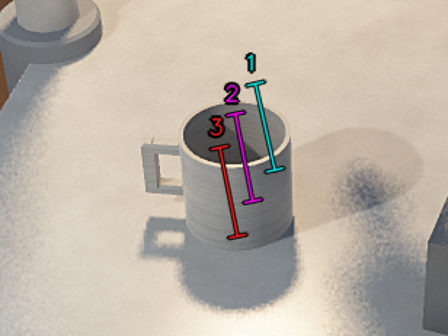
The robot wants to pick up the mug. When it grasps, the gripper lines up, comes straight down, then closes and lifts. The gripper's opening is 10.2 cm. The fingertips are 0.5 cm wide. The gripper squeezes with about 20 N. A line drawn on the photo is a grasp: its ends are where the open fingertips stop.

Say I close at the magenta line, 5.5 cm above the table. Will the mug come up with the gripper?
Yes.
